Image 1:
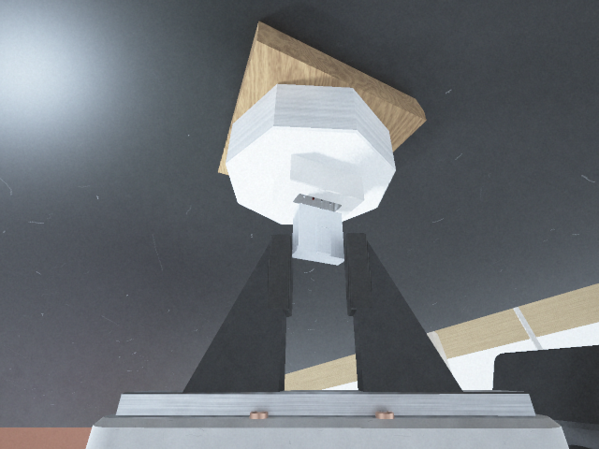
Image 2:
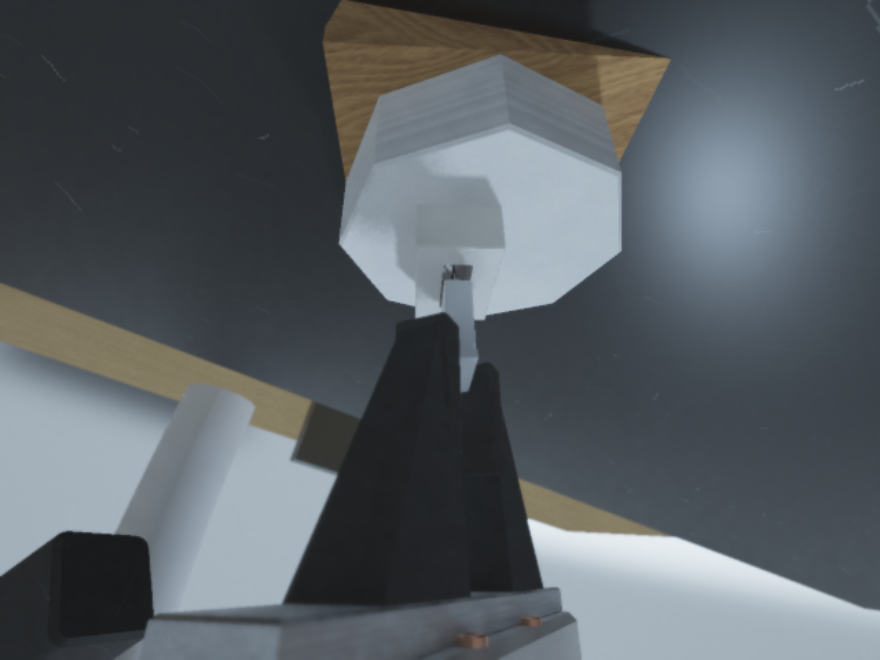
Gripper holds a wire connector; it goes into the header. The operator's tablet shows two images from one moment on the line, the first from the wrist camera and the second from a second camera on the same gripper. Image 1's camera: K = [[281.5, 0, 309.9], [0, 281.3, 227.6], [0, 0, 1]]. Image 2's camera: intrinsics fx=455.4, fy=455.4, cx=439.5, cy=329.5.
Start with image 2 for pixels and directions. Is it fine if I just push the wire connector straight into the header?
Yes. It's lined up and straight, so slide it straight in.
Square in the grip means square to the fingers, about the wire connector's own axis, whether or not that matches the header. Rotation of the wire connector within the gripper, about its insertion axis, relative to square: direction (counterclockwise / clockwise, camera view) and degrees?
clockwise, 27.5°
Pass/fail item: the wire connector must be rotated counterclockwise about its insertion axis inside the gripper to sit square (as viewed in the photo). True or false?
True
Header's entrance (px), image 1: (317, 203)
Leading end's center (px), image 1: (317, 211)
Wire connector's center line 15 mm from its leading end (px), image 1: (318, 244)
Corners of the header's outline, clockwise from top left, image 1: (299, 193), (342, 205), (334, 212), (292, 202)
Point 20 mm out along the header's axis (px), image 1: (318, 246)
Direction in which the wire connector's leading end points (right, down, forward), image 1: [0.00, -0.89, 0.46]
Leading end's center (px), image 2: (454, 301)
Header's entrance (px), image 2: (454, 287)
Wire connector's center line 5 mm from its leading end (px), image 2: (455, 318)
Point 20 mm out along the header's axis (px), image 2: (457, 357)
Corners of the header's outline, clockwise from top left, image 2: (443, 264), (473, 264), (464, 308), (438, 307)
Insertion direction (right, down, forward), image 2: [-0.01, -0.88, 0.47]
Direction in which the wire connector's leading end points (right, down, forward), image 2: [-0.01, -0.88, 0.48]
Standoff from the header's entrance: 4.1 mm
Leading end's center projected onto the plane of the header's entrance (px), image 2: (454, 288)
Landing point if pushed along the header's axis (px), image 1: (317, 203)
